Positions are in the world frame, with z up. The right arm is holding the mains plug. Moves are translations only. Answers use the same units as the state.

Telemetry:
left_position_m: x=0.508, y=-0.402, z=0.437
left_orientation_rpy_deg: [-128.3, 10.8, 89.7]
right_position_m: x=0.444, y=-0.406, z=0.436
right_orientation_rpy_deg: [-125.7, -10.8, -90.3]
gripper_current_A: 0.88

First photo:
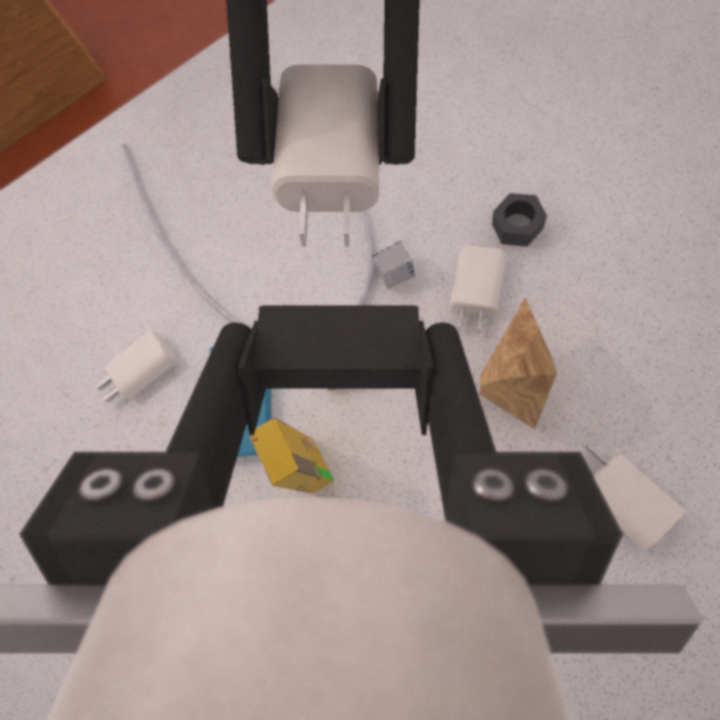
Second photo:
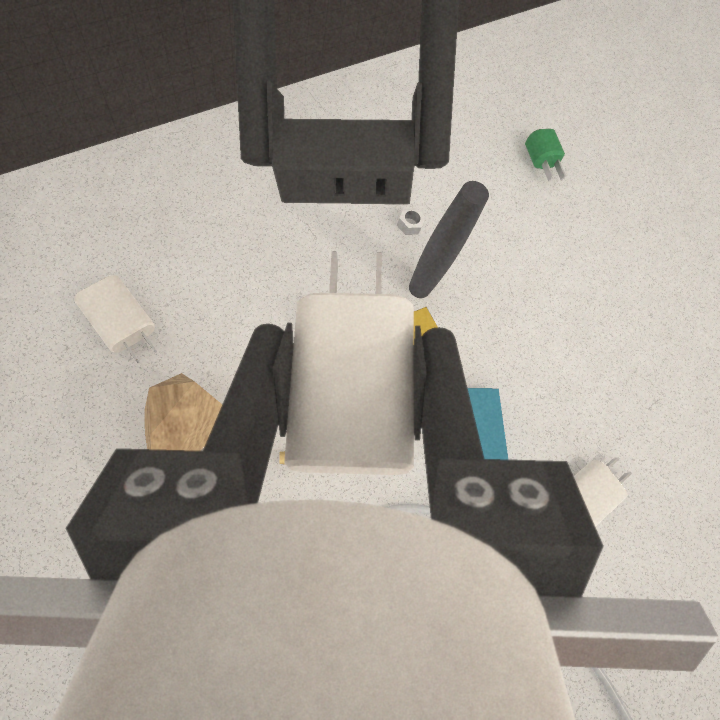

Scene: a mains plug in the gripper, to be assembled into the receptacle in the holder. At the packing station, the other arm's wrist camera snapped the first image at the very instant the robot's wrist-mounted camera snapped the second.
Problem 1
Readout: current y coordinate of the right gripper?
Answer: -0.406 m

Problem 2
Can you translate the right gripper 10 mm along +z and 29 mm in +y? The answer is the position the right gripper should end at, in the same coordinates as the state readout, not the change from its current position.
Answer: x=0.444, y=-0.377, z=0.446
